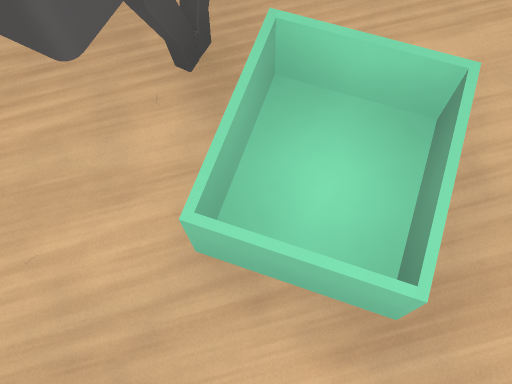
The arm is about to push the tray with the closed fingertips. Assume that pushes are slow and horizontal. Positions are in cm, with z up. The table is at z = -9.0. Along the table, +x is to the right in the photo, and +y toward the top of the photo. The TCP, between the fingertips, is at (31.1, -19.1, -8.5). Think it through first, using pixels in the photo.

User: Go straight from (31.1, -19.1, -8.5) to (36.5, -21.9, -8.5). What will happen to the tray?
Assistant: Center of mass: (330, 166)
Path: (193, 53) to (309, 102)
Looking along the push, its line passes 3.0 cm left of the center of mass.
Pushing on the left turns it clockwise.
Answer: It slides, and turns clockwise by about 15° (seen from above).
